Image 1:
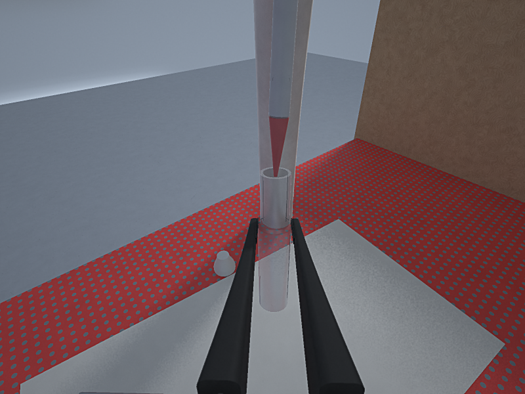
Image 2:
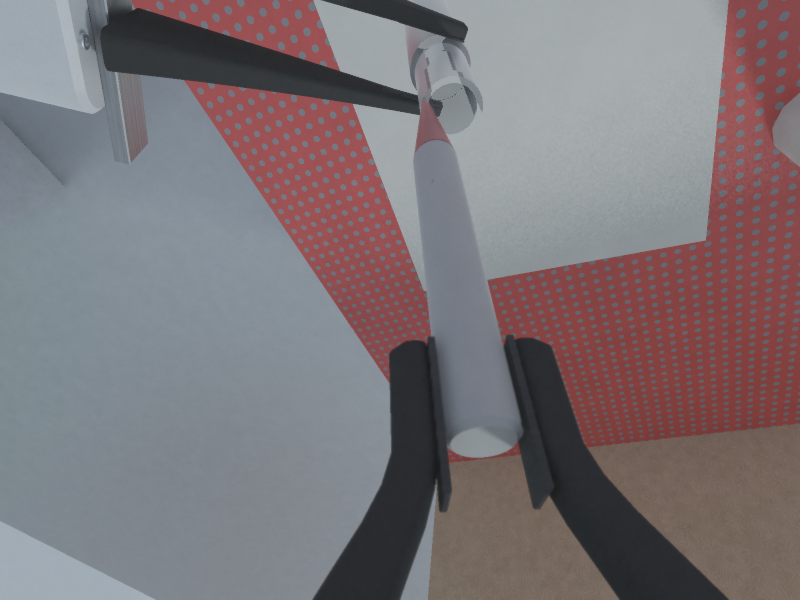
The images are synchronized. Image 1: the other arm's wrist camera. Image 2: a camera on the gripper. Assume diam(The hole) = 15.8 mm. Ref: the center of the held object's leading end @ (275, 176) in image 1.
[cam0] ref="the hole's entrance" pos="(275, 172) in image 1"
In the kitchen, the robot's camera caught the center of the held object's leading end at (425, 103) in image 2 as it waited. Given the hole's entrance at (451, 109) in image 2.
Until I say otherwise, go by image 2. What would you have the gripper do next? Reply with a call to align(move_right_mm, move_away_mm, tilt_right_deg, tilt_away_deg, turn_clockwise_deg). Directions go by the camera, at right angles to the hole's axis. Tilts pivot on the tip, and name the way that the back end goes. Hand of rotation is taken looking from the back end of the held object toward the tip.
align(7.5, 4.8, 0, -2, 0)
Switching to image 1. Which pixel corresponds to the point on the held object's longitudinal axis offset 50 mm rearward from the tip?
(280, 85)
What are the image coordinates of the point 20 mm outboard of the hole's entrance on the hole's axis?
(276, 140)
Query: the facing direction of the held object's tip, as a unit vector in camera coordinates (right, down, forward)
[-0.03, 0.90, 0.44]
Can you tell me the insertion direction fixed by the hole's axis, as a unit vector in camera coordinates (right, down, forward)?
[0.01, 0.89, 0.45]
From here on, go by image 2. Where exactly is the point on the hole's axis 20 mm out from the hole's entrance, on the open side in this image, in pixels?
(459, 137)
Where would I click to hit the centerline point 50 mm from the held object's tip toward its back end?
(440, 193)
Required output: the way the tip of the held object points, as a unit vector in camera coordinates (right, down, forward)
[-0.03, -0.73, 0.68]
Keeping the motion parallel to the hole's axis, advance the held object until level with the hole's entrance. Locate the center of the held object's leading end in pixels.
(424, 101)
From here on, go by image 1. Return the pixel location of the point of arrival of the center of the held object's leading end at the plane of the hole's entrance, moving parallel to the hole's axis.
(275, 178)
